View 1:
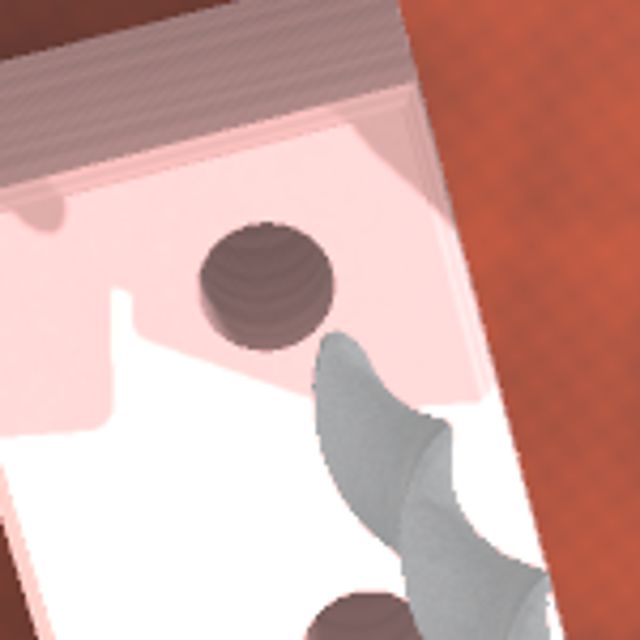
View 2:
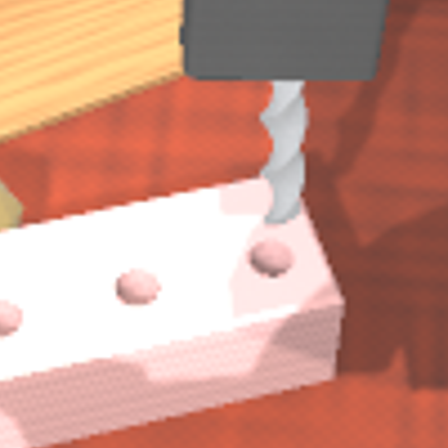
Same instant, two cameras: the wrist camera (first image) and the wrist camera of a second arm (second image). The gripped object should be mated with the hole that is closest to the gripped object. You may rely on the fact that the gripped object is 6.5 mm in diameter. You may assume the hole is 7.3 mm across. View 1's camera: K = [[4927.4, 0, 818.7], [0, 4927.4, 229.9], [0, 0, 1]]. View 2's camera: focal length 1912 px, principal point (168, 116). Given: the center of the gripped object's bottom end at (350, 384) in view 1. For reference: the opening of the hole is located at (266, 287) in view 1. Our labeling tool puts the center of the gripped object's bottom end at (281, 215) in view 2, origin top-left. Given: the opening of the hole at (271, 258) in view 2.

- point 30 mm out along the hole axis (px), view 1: (293, 506)
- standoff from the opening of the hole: 15.7 mm
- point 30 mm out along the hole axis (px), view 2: (282, 137)

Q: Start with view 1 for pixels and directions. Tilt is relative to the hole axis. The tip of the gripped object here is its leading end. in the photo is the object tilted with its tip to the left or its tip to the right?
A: left

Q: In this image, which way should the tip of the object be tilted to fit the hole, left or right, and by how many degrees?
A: Right, 11 degrees
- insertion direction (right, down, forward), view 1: [-0.15, -0.34, 0.93]

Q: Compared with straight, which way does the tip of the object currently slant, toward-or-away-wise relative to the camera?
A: Toward the camera

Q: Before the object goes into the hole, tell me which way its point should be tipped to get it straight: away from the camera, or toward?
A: Away
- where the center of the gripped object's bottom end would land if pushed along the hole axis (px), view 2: (275, 276)
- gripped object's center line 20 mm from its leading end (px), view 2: (282, 153)

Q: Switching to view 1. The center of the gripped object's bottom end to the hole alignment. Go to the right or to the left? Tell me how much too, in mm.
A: left, 3.5 mm

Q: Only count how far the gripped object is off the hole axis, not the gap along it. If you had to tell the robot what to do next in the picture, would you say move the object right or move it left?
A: I'd say move it left.
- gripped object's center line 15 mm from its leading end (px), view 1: (430, 514)
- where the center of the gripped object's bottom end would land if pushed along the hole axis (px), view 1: (332, 277)
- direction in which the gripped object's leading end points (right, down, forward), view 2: [0.05, 0.49, 0.87]

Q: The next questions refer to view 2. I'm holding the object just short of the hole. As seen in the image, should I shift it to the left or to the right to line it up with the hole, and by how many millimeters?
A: To the left, 1.0 mm

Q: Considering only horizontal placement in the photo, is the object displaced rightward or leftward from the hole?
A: It's displaced rightward.

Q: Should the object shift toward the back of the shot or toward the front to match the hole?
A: Toward the back

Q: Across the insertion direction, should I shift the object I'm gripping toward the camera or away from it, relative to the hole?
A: I should shift it away from the camera.
